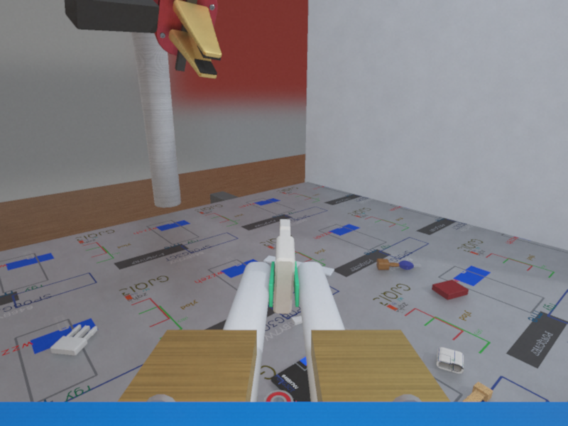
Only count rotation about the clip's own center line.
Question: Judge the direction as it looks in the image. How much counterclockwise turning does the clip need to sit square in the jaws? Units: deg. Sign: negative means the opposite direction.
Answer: 3
